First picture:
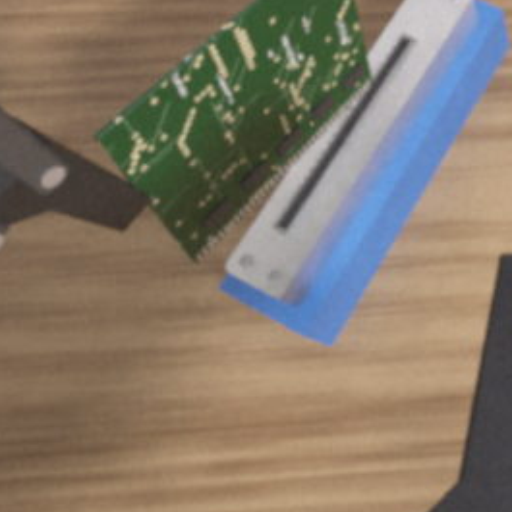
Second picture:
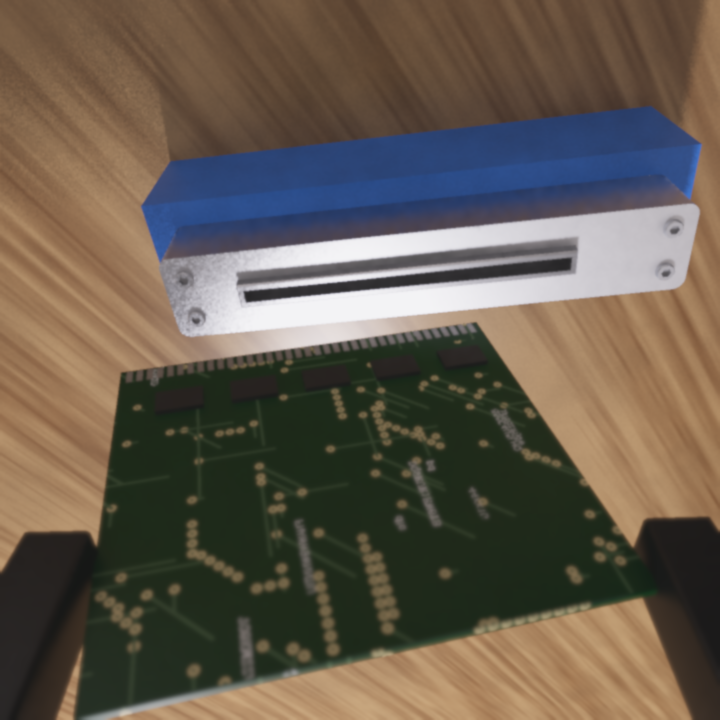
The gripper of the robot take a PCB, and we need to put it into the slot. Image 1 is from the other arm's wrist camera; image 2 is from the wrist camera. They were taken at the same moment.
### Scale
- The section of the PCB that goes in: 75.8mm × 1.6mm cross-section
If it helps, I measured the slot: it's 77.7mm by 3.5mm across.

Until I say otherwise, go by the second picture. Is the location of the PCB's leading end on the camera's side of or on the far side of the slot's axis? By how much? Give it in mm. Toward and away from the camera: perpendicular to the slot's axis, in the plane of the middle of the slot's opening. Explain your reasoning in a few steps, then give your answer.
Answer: The second picture: leading end at (306, 348), slot at (405, 280)
The first picture: leading end at (290, 164), slot at (347, 127)
Let g be the gap along the axis, d the offset away from the second picture's camera, and s the offset to the right in the second picture
s ≈ -22.4 mm
In the second picture it looks 11.2 mm out along the axis: 0.5 g + 0.86 d + 0.13 s = 11.2
In the first picture it looks 0.9 mm out along the axis: 0.45 g - 0.85 d + 0.28 s = 0.9
Solving: g = 22.4 mm, d = 3.4 mm
Final answer: Far side, 3.4 mm
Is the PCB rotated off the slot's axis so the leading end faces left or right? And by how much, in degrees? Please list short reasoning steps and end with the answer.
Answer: Leading end at (306, 348)
50 mm back along its center line: (356, 532)
If it were straight, that would be at (288, 543)
The difference has a component of 68.4 px right
At about 6.66 px/mm, that's 68.4 / 6.66 = 10.3 mm
Its back end leans asin(10.3 / 50) = 12° that way, so its leading end points left
Final answer: Left, 12°
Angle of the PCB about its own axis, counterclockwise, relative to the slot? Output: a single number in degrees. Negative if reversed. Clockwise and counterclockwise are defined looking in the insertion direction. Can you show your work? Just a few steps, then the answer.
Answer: Across its leading end, its midline runs from (130, 373) to (468, 325)
Matched to the slot, that would run from (134, 386) to (469, 313)
So it's rolled about 5° clockwise
Final answer: -5
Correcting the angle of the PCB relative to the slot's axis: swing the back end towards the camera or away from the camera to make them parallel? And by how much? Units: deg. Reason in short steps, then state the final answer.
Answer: If it were straight, the PCB would be seen about 36° from end-on
It's seen about 35° from end-on
Its back end leans 36 - 35 = 1° towards the camera, so its leading end points away from the camera
Final answer: Away, 1°
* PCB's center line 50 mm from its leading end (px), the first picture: (250, 70)
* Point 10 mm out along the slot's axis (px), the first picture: (339, 116)
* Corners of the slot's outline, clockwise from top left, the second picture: (242, 290), (572, 257), (571, 270), (245, 303)
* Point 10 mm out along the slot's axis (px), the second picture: (408, 302)
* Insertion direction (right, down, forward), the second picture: [-0.01, -0.60, 0.80]
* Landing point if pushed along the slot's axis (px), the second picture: (311, 294)
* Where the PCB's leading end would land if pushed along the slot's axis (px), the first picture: (313, 185)
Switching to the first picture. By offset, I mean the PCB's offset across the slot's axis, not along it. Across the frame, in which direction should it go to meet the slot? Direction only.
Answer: right
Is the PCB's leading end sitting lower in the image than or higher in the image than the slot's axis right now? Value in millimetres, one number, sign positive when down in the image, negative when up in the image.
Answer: 20.8
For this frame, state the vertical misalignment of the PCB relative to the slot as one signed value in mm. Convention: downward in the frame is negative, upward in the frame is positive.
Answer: -20.8 mm
